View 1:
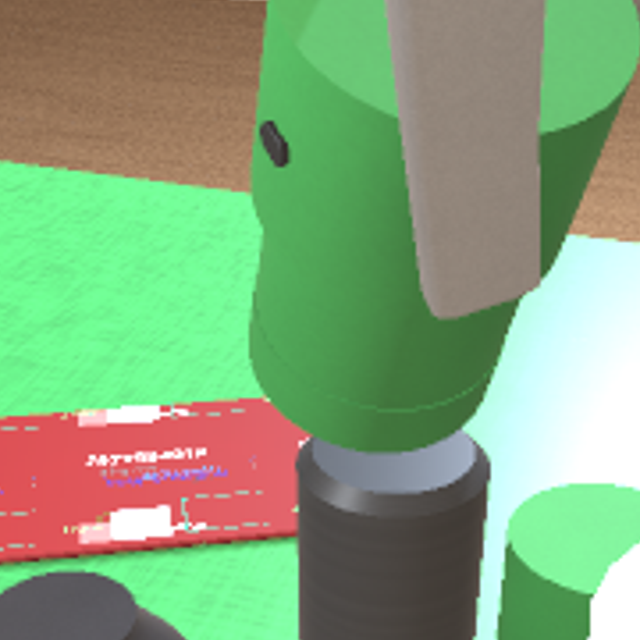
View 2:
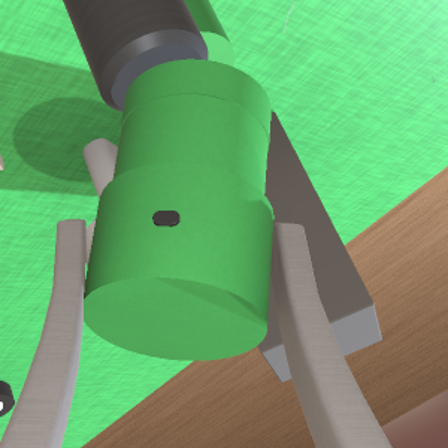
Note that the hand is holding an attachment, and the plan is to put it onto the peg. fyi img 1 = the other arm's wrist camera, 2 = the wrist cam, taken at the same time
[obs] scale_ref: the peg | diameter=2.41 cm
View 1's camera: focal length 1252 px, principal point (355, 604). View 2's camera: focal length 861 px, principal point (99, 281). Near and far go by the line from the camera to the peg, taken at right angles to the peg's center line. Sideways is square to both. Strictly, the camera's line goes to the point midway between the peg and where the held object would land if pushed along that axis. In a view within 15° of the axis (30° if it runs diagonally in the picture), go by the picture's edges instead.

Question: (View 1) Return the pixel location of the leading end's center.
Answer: (370, 353)
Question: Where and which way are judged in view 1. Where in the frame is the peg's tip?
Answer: (393, 448)
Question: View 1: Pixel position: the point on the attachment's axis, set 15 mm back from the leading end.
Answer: (392, 265)
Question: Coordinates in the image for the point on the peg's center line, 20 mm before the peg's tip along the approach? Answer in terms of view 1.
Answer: (399, 295)
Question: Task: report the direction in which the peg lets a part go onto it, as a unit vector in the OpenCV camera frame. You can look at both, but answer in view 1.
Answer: [-0.01, 0.79, 0.62]
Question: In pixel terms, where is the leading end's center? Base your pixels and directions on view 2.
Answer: (197, 109)
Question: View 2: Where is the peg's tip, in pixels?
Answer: (157, 80)
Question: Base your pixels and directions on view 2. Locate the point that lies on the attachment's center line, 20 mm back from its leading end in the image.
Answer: (187, 191)
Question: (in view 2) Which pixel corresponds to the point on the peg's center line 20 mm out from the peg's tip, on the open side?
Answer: (190, 154)
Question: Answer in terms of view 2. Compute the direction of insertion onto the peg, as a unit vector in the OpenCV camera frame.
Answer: [-0.30, -0.84, 0.46]
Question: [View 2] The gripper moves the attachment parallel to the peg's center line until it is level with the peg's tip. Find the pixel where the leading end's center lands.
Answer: (178, 69)
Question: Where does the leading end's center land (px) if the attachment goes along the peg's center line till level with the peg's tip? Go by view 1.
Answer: (368, 433)
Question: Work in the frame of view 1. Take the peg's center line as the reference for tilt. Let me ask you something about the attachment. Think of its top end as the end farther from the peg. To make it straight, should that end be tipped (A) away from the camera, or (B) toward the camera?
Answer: A
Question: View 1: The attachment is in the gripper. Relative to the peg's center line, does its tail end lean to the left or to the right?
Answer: right
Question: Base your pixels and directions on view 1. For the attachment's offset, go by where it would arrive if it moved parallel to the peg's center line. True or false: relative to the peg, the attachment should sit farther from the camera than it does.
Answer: False
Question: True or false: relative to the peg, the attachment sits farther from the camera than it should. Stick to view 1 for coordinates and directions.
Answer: True
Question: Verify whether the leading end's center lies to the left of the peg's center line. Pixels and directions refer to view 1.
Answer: yes
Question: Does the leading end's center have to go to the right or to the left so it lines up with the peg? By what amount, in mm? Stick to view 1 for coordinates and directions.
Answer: 3.1 mm right
